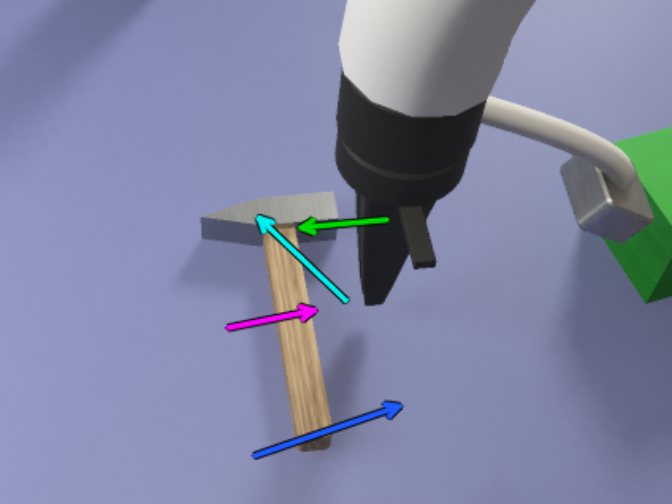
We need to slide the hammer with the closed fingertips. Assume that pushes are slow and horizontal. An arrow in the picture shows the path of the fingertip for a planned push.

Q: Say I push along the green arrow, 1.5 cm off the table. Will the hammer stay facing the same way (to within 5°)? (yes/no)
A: yes
